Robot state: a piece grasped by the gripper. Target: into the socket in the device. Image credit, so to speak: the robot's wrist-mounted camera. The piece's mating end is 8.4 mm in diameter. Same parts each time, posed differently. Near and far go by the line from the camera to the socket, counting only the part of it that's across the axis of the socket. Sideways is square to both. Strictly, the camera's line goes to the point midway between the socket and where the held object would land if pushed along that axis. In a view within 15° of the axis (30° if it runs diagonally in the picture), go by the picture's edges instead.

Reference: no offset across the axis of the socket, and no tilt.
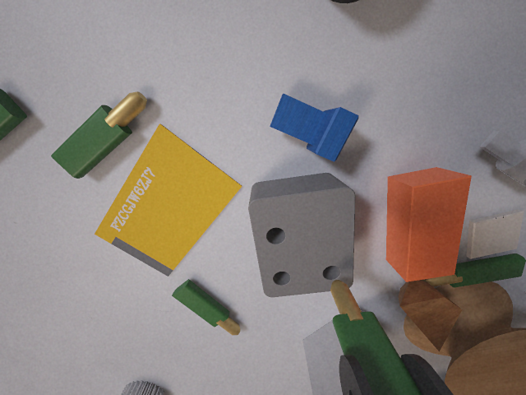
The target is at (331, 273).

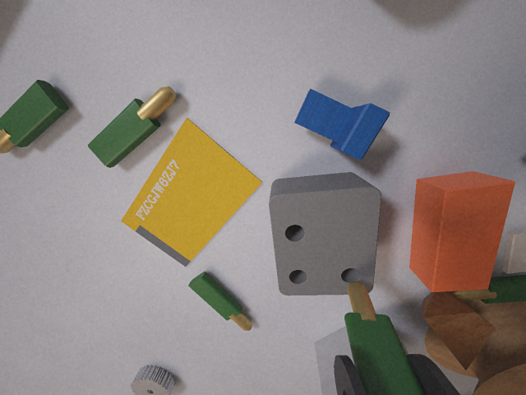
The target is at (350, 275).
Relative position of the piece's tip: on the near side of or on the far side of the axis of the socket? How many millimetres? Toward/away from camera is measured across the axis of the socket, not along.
far side, 1 mm

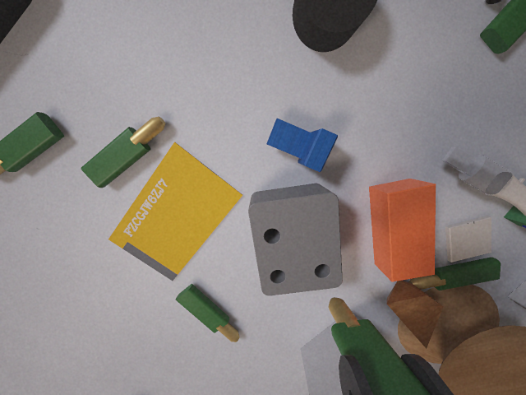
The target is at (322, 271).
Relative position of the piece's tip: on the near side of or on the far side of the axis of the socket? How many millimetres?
far side, 4 mm

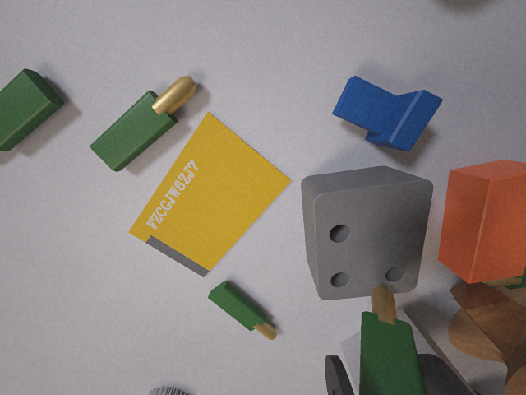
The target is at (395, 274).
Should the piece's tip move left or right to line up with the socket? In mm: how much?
right, 9 mm

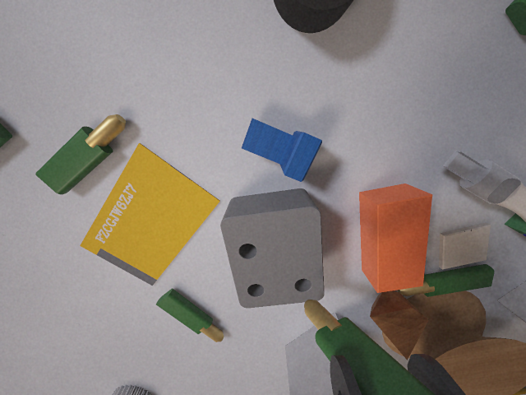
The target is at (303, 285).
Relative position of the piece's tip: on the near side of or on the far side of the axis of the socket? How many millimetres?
0 mm
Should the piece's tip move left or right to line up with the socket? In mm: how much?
0 mm

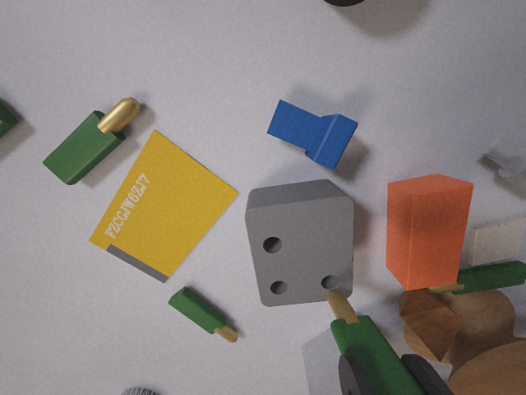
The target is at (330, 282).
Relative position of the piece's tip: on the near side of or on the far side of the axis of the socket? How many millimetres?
far side, 3 mm
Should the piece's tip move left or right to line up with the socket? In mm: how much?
right, 1 mm

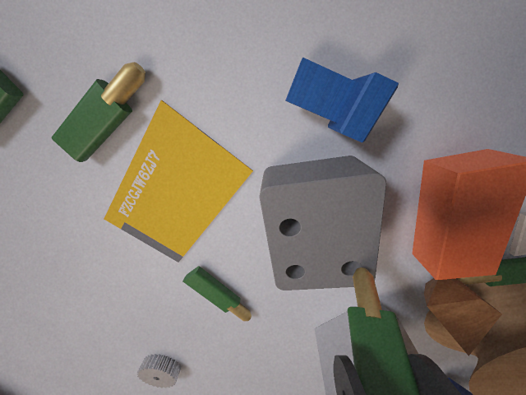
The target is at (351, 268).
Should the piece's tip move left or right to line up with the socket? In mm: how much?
left, 4 mm

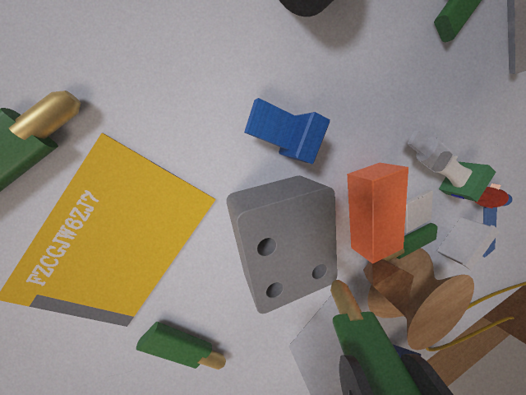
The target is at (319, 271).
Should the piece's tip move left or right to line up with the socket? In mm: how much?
left, 2 mm
